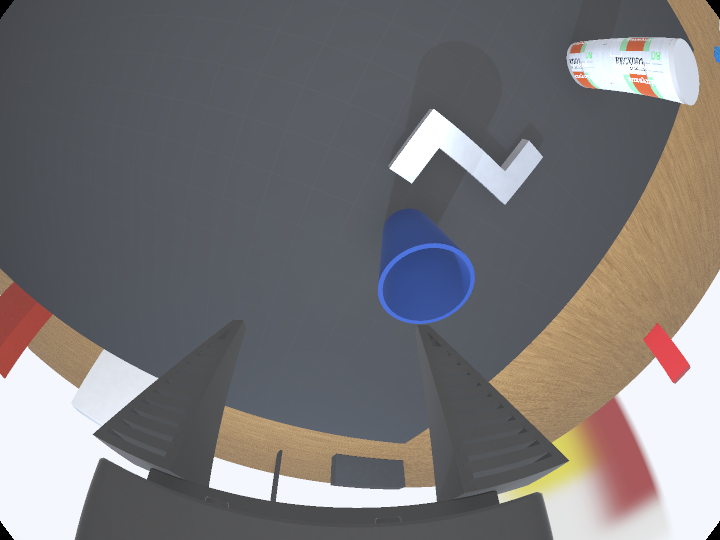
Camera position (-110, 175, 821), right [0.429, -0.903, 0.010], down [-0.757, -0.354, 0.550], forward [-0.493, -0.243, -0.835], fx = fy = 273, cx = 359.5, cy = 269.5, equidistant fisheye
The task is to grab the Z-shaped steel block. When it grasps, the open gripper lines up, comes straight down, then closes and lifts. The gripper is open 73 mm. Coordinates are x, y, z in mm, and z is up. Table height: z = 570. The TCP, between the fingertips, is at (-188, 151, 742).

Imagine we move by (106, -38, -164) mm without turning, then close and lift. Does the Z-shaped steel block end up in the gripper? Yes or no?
No
